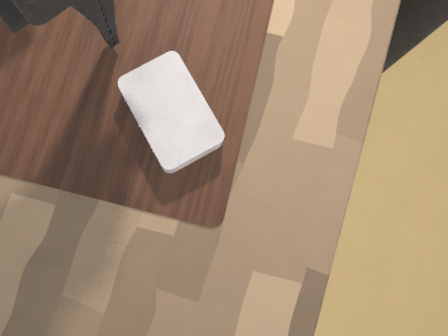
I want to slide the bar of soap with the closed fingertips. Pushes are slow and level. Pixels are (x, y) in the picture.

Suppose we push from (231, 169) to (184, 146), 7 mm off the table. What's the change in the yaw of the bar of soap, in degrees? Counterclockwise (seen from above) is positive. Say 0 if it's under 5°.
-9
